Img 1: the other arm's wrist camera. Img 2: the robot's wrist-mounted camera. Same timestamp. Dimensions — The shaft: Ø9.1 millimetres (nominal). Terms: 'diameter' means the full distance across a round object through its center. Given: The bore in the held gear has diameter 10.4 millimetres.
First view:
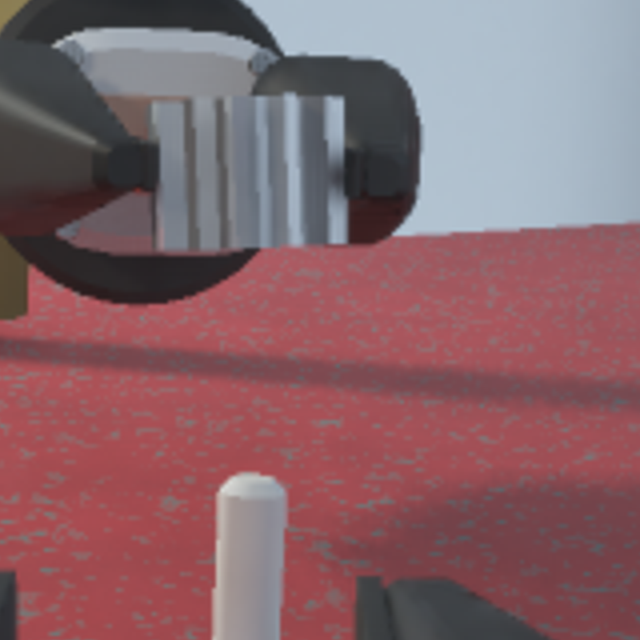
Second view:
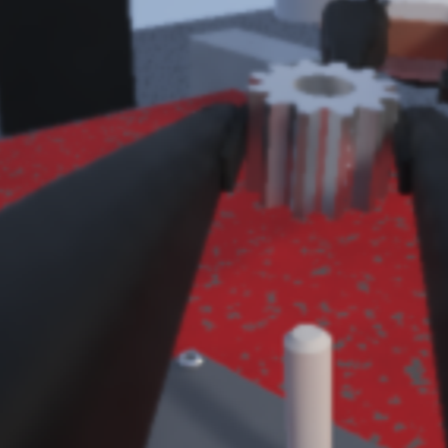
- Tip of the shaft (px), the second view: (307, 332)
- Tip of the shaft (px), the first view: (253, 478)
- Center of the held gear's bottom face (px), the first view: (249, 246)
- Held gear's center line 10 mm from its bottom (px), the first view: (247, 167)
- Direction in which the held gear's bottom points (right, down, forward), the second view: [-0.08, 0.92, 0.38]
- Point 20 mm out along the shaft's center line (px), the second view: (305, 238)
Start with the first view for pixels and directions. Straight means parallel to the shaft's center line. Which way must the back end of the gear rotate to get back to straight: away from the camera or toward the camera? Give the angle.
Toward the camera, 4°
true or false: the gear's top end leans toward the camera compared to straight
false
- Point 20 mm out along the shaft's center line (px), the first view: (260, 328)
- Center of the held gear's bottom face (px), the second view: (316, 184)
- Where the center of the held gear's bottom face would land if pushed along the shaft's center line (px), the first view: (239, 478)
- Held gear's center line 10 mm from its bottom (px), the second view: (320, 131)
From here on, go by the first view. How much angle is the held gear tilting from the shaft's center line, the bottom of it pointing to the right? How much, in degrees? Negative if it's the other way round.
5
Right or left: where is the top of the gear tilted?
left
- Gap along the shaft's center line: 30.5 mm
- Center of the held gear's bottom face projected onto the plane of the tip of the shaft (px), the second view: (316, 333)
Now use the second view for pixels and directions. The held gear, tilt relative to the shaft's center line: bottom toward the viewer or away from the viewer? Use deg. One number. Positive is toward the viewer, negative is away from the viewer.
-5
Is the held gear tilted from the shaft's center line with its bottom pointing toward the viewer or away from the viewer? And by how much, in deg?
5 degrees away
